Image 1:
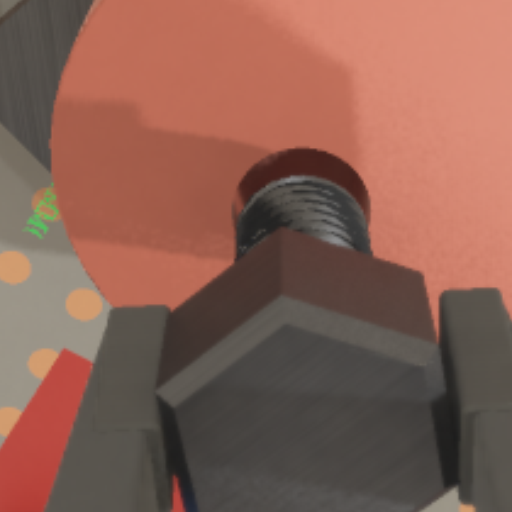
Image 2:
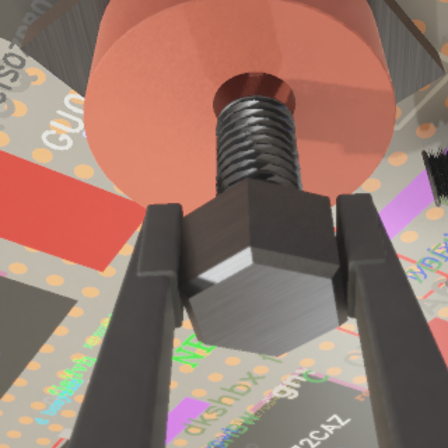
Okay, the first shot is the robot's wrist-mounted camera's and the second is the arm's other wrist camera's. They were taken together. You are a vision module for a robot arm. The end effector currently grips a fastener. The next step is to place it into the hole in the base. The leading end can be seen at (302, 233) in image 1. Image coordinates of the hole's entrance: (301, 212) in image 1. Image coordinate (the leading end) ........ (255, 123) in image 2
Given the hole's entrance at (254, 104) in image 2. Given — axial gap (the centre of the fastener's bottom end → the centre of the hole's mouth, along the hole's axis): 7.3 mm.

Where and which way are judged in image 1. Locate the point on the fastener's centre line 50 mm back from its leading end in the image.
(309, 418)

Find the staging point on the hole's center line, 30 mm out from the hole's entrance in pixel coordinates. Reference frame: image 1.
(306, 305)

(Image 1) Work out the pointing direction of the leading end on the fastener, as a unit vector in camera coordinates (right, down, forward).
[-0.03, -0.36, 0.93]

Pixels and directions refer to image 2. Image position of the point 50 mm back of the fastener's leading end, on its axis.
(264, 287)

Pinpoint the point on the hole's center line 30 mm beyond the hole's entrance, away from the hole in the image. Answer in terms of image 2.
(258, 189)

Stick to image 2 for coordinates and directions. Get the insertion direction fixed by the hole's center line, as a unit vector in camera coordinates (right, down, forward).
[-0.05, -0.65, 0.76]

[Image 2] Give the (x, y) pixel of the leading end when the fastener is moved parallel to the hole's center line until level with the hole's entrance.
(254, 104)

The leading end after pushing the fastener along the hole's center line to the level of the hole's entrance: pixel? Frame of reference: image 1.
(301, 213)

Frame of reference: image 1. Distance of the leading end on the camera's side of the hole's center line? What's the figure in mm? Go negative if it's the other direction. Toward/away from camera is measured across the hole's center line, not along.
-0.2

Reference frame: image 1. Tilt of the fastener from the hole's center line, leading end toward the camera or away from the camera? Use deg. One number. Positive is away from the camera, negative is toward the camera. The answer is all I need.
0

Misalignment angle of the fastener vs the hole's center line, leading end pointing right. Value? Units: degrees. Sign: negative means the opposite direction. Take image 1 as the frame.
0
